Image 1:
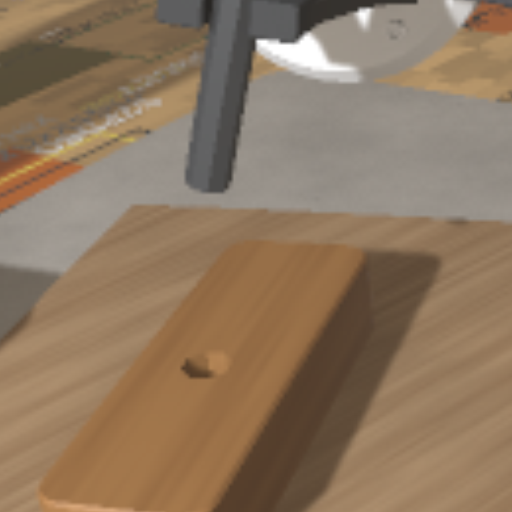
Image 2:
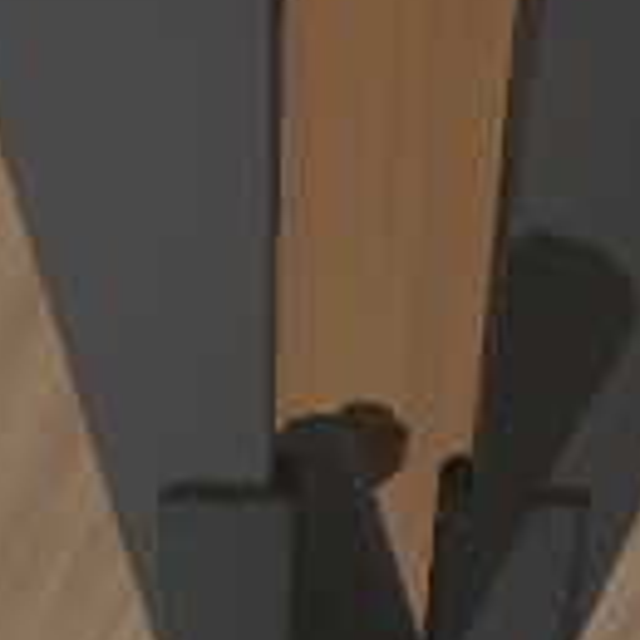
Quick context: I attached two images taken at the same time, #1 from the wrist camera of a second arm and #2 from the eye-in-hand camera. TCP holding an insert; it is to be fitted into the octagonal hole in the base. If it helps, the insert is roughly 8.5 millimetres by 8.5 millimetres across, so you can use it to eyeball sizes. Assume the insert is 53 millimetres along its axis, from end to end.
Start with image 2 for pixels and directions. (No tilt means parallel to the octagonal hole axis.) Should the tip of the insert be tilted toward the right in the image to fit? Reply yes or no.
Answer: yes

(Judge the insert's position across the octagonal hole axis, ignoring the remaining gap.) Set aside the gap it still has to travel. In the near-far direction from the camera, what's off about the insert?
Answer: It's too near the camera.

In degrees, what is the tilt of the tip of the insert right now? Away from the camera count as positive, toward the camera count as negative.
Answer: +7°
